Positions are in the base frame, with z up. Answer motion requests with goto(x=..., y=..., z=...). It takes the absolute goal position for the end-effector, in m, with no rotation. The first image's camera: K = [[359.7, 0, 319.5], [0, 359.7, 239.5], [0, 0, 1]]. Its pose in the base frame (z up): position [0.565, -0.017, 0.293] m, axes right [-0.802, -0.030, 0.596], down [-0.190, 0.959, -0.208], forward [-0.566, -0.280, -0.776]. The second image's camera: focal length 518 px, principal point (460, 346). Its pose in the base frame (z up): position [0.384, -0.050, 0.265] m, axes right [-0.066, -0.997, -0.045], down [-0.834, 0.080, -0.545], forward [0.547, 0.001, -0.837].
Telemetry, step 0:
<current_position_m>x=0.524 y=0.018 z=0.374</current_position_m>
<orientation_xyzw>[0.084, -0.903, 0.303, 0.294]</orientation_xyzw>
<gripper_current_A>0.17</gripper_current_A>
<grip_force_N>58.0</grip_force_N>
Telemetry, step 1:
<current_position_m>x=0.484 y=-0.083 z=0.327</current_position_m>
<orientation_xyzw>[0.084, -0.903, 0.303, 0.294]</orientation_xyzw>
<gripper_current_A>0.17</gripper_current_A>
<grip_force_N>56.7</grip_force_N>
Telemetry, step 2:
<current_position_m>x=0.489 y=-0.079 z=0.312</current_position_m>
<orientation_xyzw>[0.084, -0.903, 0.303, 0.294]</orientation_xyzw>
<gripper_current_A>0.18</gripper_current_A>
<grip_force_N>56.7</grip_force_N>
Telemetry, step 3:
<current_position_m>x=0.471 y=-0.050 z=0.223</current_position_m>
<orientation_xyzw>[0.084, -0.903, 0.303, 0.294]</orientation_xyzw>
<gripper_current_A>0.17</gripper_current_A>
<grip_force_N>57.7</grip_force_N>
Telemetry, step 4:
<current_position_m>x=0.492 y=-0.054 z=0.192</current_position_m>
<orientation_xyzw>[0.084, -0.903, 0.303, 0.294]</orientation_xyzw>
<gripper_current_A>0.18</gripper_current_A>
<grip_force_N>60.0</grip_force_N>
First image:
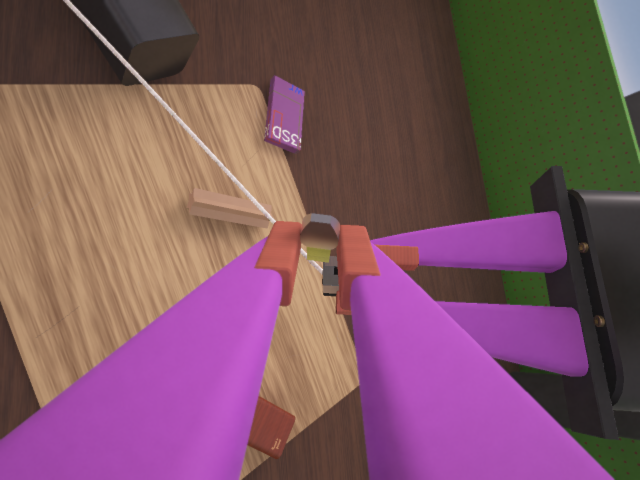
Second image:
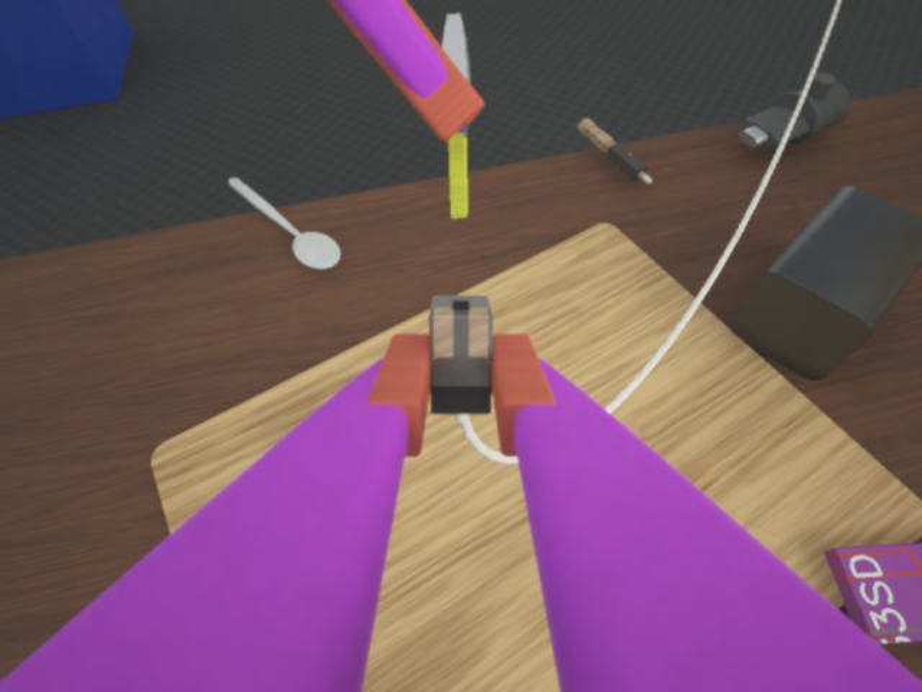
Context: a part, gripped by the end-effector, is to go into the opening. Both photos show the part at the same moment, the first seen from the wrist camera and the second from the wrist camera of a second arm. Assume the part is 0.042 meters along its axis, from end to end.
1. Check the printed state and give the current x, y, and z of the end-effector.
x=0.492 y=-0.054 z=0.192
